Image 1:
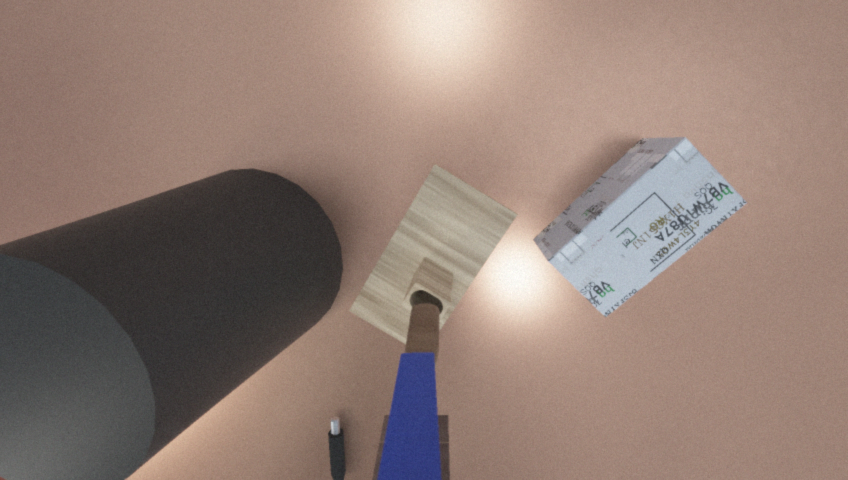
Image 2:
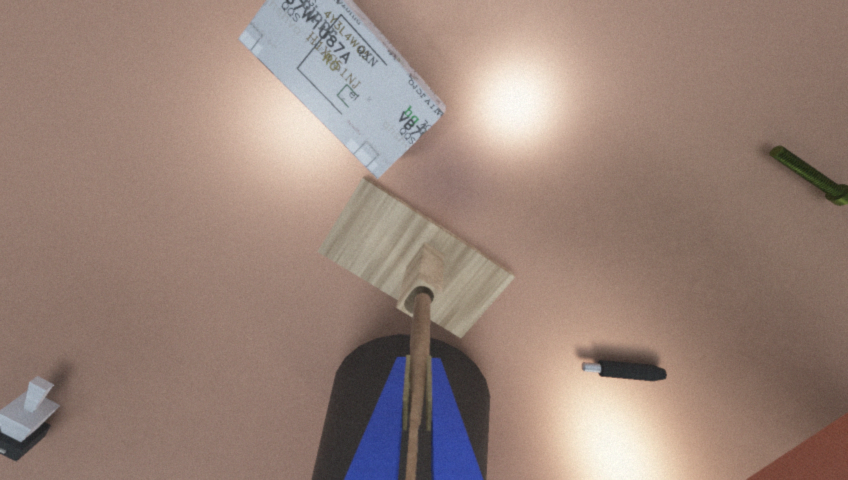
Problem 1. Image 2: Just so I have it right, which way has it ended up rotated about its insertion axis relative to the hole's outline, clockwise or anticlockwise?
Anticlockwise
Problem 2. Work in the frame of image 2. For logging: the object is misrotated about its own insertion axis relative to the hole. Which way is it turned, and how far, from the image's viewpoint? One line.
counterclockwise 32 degrees
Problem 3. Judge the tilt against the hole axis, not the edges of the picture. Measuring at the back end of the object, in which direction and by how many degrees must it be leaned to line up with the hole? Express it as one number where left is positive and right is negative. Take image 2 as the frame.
+2°
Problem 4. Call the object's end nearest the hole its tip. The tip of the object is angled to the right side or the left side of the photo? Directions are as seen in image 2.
It is angled to the left side.
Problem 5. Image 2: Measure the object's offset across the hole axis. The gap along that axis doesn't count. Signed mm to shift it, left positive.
2 mm
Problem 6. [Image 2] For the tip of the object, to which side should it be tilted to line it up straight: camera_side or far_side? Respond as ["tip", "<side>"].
["tip", "camera_side"]
